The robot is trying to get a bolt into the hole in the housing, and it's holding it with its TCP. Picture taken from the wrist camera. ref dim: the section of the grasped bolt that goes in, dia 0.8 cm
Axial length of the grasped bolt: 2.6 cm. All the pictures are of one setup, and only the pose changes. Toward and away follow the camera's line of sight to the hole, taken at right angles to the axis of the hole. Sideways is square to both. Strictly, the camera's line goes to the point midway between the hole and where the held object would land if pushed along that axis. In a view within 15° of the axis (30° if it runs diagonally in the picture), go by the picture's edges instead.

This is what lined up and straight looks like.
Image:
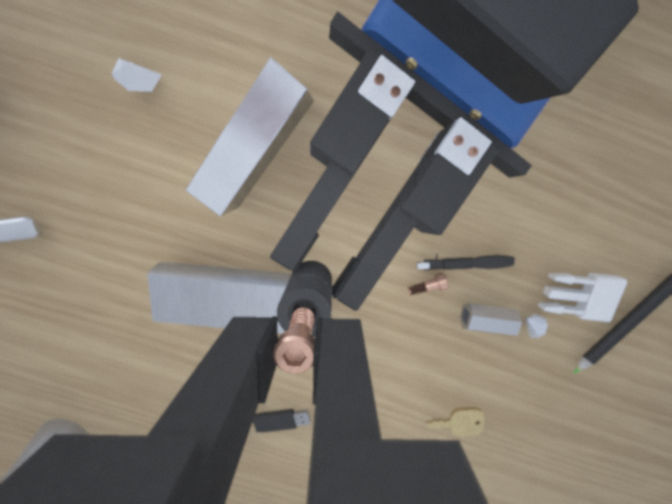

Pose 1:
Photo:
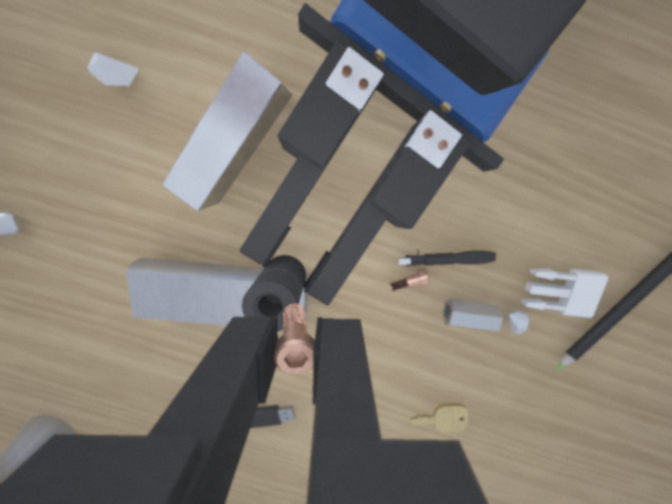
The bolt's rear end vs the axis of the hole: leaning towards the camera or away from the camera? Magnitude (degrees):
3° away
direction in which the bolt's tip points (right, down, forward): [-0.14, -0.36, 0.92]

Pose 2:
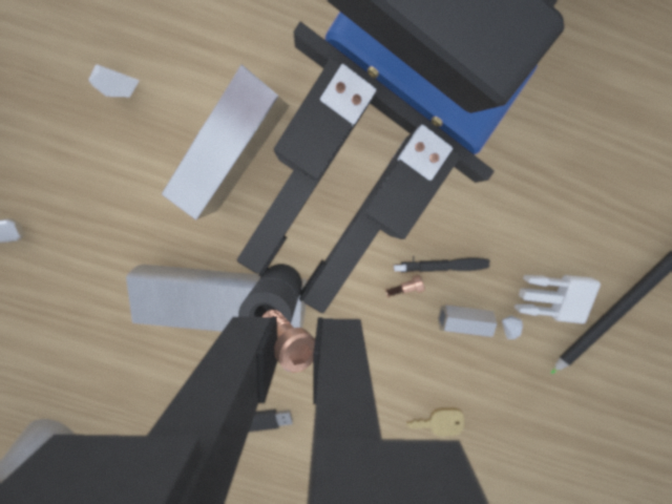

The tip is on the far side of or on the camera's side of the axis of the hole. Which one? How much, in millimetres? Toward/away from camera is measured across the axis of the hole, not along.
4.1 mm to the camera's side
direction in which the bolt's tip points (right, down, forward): [-0.50, -0.23, 0.84]

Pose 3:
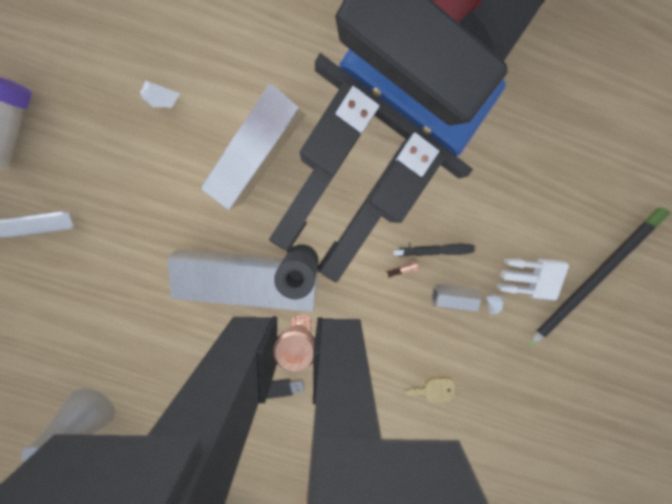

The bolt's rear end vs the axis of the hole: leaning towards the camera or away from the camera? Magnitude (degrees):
8° towards
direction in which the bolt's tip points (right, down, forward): [-0.03, -0.12, 0.99]

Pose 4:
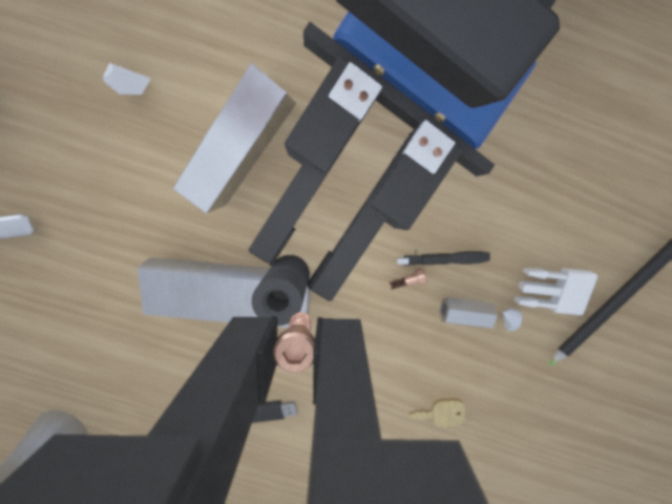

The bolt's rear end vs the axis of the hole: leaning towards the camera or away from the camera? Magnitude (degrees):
7° towards
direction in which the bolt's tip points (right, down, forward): [-0.05, -0.15, 0.99]

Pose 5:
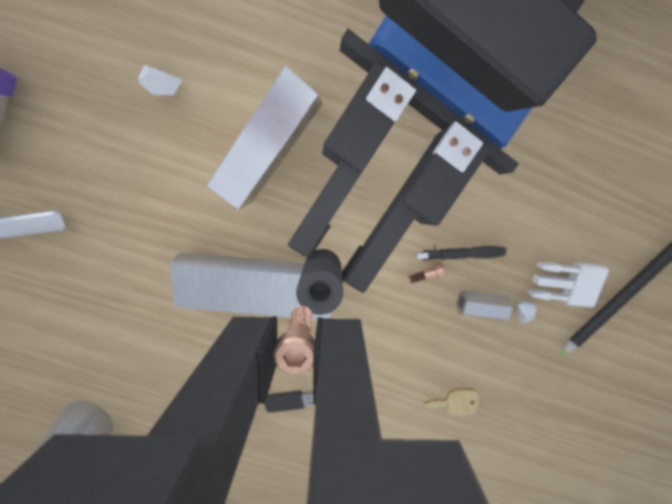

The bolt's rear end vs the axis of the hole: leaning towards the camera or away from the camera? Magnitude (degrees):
2° away
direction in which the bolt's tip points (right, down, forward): [-0.03, -0.31, 0.95]

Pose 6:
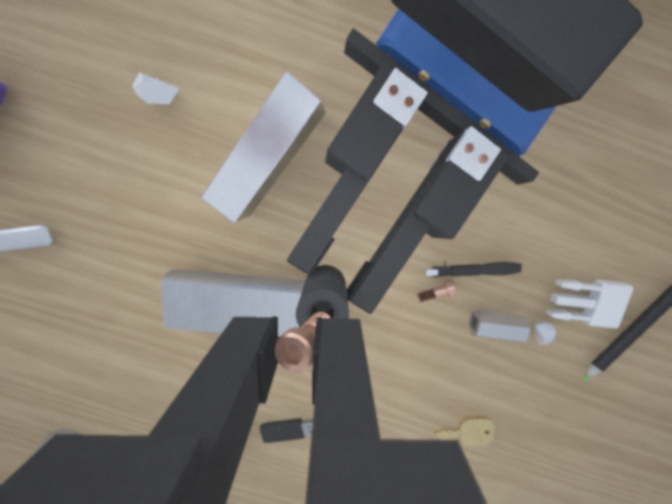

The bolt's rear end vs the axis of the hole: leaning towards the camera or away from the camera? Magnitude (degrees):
0°

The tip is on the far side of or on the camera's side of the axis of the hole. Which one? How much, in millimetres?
0.3 mm to the far side
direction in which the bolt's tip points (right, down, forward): [0.28, -0.18, 0.94]

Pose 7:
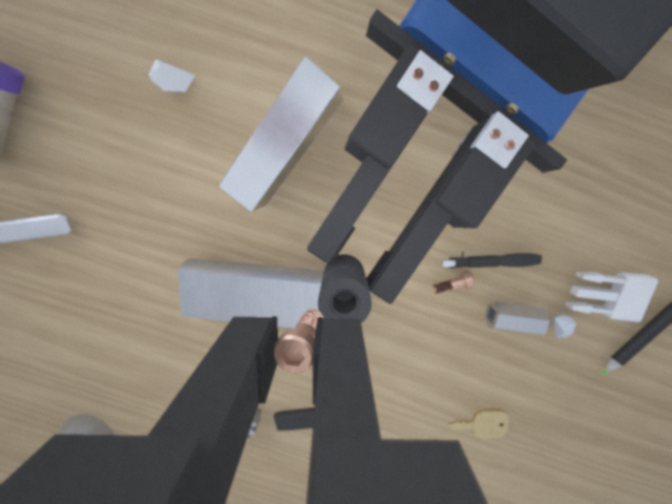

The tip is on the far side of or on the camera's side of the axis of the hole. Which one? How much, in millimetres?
5.0 mm to the far side
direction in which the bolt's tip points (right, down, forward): [0.15, -0.23, 0.96]
